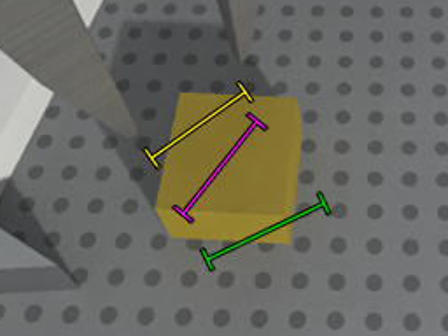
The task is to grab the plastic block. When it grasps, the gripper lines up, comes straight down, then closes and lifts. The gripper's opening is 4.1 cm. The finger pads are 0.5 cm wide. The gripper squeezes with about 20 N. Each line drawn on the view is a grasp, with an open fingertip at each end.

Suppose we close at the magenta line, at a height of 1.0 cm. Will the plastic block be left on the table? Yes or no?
Yes
